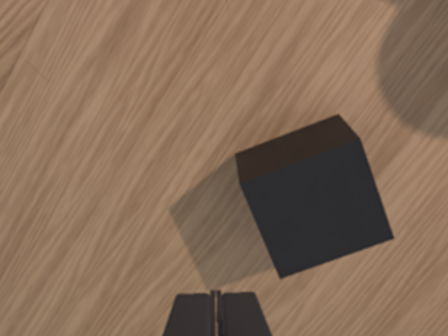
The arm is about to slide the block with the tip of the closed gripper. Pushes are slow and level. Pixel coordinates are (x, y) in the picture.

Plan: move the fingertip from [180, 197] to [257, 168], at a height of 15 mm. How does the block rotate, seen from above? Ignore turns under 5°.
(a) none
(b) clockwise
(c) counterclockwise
b
